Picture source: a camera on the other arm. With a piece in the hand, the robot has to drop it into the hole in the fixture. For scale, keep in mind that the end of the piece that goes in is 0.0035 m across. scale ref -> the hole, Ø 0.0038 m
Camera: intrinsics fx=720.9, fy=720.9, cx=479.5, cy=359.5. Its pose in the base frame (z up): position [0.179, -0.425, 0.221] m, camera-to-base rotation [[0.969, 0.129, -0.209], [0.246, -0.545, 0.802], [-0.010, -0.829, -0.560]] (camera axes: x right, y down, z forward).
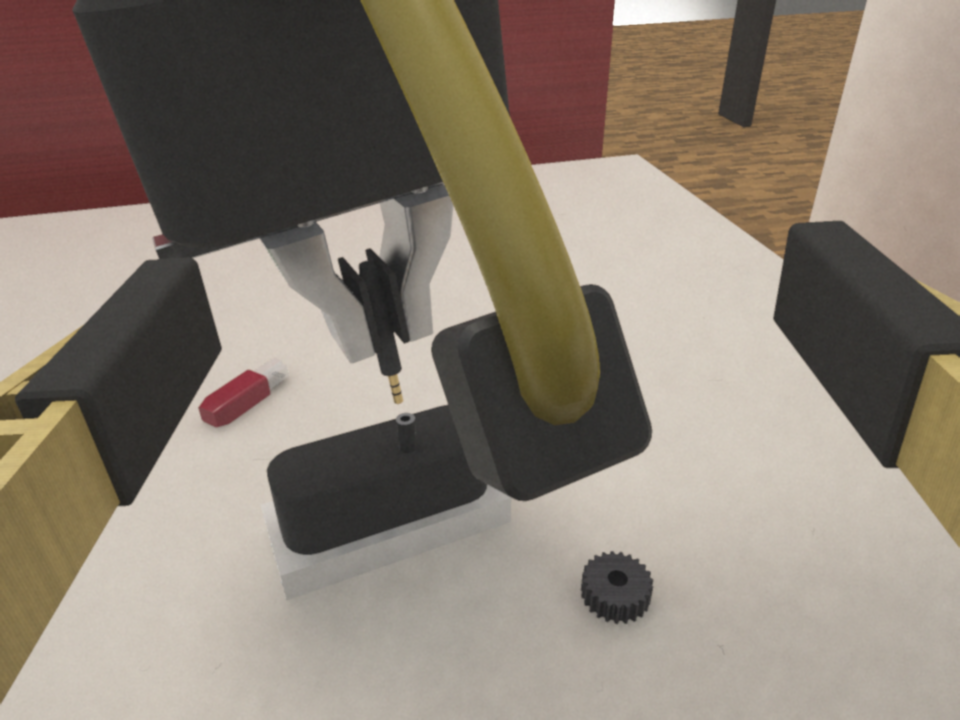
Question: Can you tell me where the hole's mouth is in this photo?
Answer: (405, 418)
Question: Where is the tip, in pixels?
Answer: (398, 402)
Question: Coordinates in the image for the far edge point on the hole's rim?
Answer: (405, 415)
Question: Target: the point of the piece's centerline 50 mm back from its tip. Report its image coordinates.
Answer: (369, 277)
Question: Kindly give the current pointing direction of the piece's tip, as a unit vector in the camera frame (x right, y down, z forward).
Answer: [0.12, 0.82, 0.56]
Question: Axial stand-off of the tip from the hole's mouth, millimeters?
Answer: 10.2 mm
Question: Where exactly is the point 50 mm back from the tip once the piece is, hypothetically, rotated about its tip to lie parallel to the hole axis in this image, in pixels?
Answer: (387, 276)
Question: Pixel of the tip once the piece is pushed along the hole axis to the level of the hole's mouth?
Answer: (401, 424)
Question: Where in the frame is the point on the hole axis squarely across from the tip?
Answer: (403, 396)
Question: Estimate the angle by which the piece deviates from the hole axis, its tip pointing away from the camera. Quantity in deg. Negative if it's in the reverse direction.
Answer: -1
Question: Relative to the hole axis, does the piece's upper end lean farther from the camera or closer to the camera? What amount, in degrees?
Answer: Farther, 1°
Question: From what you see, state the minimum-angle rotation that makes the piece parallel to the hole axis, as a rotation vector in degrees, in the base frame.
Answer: [-2, 6, 0]
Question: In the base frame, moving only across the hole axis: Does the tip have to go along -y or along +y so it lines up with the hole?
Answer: +y
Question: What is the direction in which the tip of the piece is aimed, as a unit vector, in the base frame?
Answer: [0.11, 0.03, -0.99]
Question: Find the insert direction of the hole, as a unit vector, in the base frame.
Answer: [0.00, 0.00, -1.00]
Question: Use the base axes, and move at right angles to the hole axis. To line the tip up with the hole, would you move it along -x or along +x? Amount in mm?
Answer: +x, 0.4 mm
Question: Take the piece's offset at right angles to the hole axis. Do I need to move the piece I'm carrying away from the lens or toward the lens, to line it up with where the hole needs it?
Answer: I need to move it away from the lens.
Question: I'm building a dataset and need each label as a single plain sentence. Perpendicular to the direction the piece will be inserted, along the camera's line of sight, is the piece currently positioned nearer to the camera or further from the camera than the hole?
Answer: It is positioned nearer to the camera.
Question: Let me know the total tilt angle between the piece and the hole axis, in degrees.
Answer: 7°
